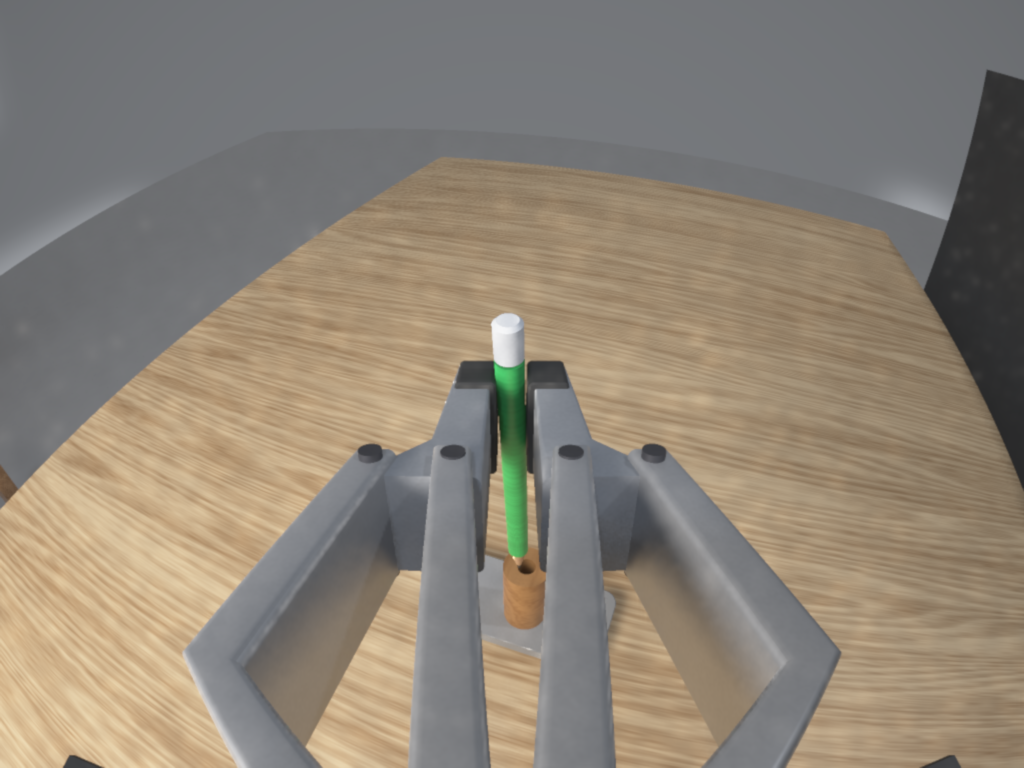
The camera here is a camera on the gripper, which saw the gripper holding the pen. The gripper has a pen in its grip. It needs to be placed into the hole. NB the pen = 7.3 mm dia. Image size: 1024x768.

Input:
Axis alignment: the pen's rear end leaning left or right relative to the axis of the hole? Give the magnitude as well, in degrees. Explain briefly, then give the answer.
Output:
Bottom at [519, 567]
50 mm back along its center line: [515, 495]
If it were straight, that would be at [520, 485]
The difference has a component of 4.5 px left
At about 3.17 px/mm, that's 4.5 / 3.17 = 1.4 mm
Its rear end leans asin(1.4 / 50) = 2° that way, so its bottom points right
So: 2° left
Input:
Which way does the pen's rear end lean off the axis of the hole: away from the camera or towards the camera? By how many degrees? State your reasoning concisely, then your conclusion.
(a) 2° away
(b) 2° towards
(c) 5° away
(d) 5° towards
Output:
If it were straight, the pen would be seen about 32° from end-on
It's seen about 27° from end-on
Its rear end leans 32 - 27 = 5° towards the camera, so its bottom points away from the camera
So: d
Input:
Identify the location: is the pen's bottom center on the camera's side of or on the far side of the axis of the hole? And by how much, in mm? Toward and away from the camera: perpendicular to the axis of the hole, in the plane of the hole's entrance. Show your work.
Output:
Bottom at [519, 567], hole at [526, 566]
Gap along the axis ≈ 31.1 mm
Pushed straight in, it lands at [518, 603]
Its miss has a component of 37.3 px towards the camera
Scale that way ≈ 1.92 px/mm
Offset = 37.3 / 1.92 = 19.4 mm
So: 19.4 mm to the camera's side
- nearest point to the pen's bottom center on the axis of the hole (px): [528, 527]
